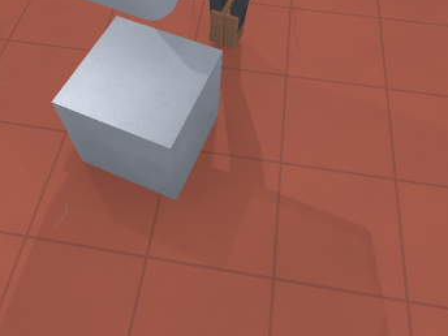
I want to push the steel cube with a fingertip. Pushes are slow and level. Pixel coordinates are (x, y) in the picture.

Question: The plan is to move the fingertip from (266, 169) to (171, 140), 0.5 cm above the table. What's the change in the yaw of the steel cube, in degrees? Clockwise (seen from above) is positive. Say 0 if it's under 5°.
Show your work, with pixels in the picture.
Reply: In the picture, it goes mostly left.
The center of mass is at (147, 110). Projected to the push's height, it's at (151, 133).
The push's line passes through the center of mass.
Pushing left, through the center of mass, slides it with almost no turn.
Answer: 0
